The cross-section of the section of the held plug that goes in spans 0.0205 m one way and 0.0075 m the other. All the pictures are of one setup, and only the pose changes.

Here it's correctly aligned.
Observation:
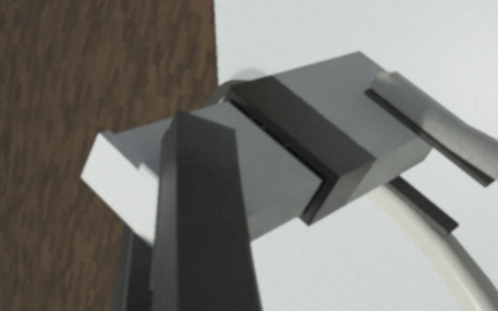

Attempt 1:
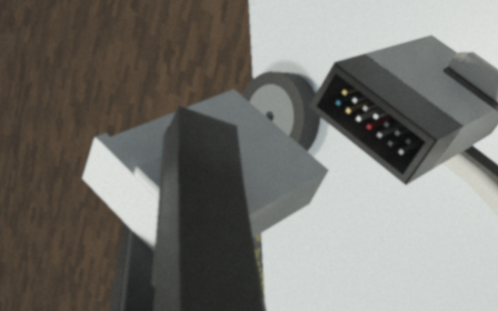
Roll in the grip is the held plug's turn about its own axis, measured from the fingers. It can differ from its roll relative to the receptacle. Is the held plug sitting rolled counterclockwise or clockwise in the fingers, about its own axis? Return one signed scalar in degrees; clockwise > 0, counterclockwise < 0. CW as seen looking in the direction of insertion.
0

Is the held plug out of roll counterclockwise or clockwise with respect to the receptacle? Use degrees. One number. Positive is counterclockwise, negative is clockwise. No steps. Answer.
0
